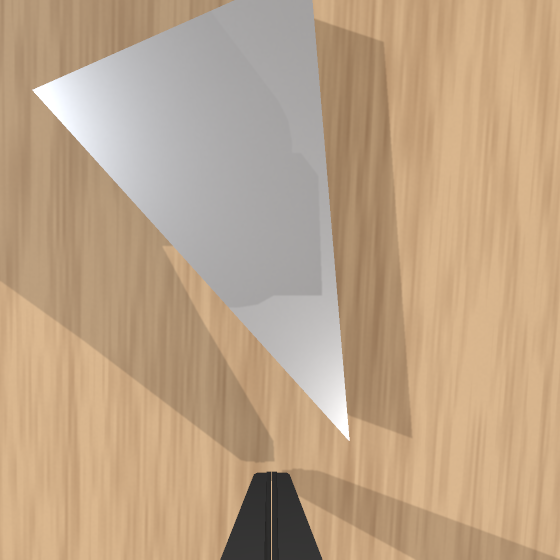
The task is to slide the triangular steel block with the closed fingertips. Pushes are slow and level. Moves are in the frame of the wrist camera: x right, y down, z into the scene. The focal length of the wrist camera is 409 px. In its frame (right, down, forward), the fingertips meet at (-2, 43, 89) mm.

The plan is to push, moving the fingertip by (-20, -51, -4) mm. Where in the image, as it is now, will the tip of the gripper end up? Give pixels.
(176, 242)

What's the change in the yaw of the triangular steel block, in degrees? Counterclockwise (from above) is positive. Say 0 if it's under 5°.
0
